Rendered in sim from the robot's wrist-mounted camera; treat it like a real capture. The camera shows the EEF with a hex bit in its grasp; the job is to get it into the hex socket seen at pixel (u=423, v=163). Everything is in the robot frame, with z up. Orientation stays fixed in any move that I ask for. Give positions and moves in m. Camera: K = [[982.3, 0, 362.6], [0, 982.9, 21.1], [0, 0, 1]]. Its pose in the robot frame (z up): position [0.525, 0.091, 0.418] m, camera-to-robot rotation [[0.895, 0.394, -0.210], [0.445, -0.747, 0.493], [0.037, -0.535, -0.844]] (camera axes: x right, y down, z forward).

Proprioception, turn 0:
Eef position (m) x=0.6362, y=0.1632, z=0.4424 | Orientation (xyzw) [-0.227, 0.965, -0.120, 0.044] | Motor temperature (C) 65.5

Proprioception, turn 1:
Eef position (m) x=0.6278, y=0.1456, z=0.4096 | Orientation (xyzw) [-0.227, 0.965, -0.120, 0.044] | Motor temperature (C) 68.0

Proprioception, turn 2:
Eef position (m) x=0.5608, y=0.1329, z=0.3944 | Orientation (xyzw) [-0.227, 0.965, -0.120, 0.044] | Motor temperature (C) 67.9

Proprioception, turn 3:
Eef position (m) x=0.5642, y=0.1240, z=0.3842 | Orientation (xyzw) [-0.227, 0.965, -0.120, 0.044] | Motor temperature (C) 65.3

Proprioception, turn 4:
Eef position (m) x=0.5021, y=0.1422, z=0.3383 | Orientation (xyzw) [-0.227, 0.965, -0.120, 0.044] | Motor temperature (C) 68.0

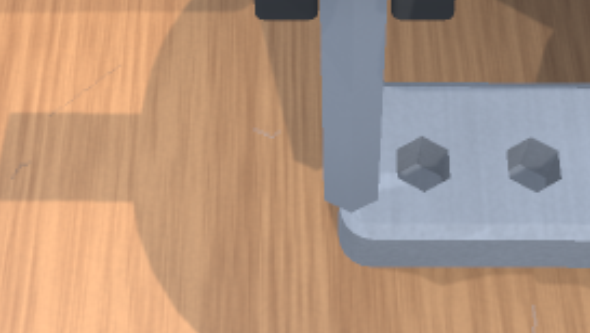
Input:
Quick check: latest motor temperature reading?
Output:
68.0 C

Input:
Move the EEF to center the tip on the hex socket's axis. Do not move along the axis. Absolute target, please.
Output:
x=0.5080, y=0.1532, z=0.3383

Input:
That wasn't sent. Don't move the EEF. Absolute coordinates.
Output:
x=0.5021, y=0.1422, z=0.3383
